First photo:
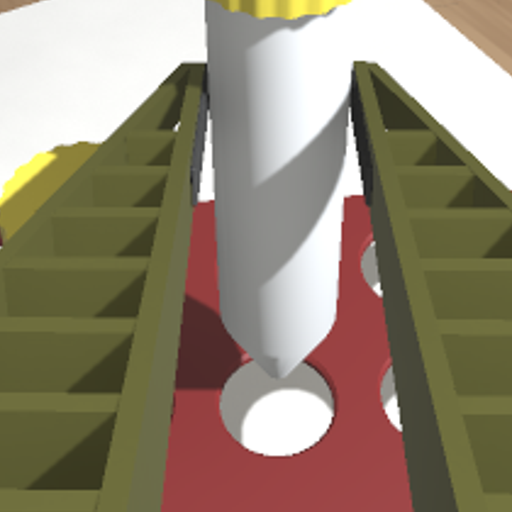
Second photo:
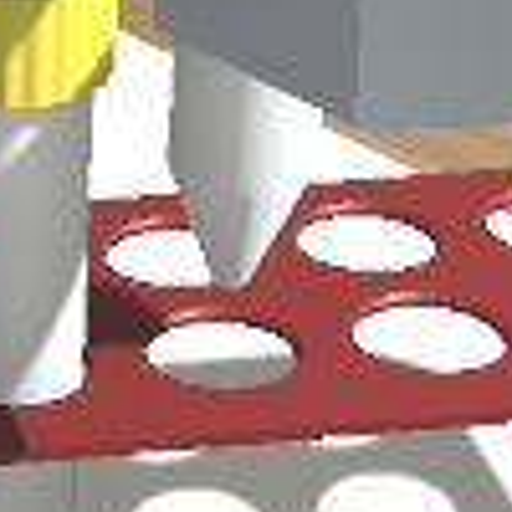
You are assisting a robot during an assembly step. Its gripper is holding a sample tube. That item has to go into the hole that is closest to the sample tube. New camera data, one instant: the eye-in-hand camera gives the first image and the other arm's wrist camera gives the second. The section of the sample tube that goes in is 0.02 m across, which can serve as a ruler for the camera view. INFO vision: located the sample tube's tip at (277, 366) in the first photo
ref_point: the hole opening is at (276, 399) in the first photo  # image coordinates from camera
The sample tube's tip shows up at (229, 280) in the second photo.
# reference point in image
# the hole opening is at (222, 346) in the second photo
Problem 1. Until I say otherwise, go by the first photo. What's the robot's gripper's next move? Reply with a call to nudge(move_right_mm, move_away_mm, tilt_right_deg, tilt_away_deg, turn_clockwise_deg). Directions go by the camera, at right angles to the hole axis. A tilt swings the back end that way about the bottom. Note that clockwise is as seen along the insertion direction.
nudge(-0.1, 0.0, 0, 0, 0)
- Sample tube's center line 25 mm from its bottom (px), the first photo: (278, 280)
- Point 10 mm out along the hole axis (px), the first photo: (276, 368)
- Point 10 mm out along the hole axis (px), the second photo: (228, 285)
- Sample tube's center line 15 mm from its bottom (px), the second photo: (238, 181)
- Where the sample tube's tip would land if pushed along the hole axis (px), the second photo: (223, 346)
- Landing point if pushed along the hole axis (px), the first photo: (277, 399)
